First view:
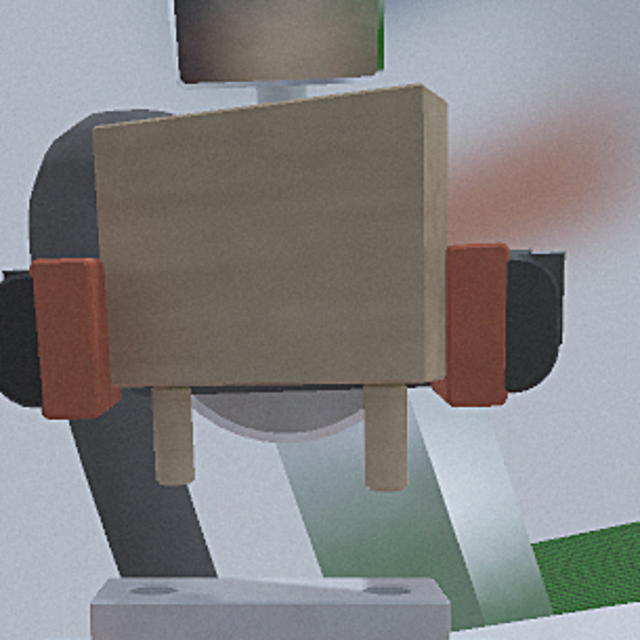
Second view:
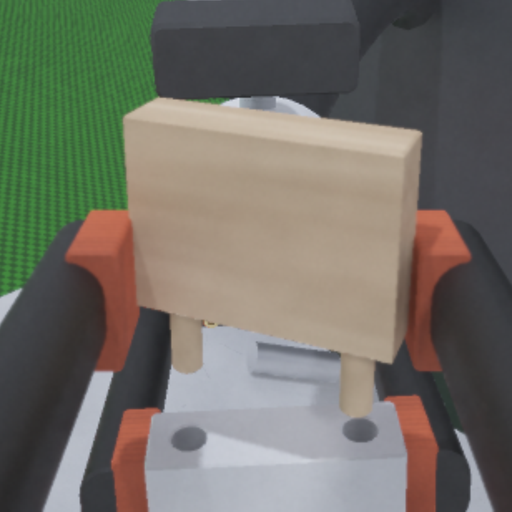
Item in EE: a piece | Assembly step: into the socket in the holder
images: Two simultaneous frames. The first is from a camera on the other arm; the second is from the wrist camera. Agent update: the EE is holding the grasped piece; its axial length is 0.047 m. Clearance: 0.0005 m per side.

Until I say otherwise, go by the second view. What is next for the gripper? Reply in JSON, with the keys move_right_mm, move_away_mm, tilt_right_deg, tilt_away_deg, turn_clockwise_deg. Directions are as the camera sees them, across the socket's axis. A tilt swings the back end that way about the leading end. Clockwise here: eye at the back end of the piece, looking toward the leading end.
{"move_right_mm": 0.8, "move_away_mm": 4.1, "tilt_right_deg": -2, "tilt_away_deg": -1, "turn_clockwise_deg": -24}
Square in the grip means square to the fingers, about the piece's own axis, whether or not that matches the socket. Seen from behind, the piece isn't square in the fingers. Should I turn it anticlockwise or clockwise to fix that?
anticlockwise
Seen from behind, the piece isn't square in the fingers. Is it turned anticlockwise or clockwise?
clockwise
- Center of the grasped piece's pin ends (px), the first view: (276, 486)
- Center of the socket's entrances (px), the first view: (270, 588)
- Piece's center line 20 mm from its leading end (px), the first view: (271, 333)
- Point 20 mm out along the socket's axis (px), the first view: (270, 435)
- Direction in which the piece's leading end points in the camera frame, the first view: [0.03, 0.98, 0.17]
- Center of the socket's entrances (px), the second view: (274, 432)
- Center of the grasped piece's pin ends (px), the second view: (268, 387)
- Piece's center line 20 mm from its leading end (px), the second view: (268, 282)
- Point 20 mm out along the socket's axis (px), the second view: (271, 337)
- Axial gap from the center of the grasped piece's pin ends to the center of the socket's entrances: 13 mm
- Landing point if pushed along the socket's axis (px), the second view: (271, 449)
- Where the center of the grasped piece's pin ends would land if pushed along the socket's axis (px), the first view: (276, 582)
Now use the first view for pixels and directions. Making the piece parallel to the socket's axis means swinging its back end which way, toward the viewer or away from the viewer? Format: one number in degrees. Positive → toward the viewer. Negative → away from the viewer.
-1
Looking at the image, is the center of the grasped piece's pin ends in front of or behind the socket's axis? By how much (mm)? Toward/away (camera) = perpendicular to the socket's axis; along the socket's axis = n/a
4 mm behind
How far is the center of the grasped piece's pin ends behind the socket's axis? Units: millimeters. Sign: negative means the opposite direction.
4
